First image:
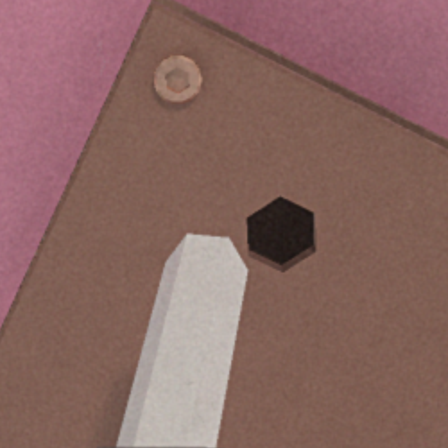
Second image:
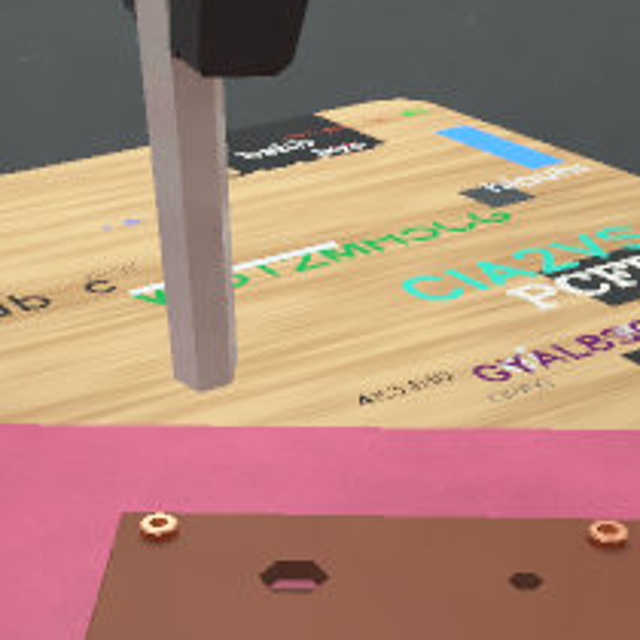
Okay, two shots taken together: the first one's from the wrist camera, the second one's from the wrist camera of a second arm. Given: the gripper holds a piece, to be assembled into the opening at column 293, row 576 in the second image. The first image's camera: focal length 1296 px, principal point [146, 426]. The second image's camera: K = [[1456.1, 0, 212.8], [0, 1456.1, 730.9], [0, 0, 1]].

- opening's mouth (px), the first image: [281, 234]
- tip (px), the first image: [206, 266]
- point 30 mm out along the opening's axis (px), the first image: [305, 326]
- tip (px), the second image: [205, 369]
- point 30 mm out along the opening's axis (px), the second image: [293, 330]
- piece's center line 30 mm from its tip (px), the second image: [186, 117]
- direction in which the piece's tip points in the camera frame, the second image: [0.05, 0.54, 0.84]
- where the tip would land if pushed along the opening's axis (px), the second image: [214, 575]
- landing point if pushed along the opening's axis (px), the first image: [202, 197]

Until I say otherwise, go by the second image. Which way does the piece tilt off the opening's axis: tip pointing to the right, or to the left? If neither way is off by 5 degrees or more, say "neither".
neither

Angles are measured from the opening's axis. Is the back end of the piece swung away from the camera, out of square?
No

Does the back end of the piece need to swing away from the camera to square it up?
Yes

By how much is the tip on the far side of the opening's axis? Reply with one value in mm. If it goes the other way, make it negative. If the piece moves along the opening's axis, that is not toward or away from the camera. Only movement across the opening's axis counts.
0.7

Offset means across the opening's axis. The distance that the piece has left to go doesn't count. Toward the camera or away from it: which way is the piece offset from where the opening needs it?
Away

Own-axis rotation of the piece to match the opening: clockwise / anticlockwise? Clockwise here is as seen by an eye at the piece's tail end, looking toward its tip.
clockwise

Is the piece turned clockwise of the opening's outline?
No.
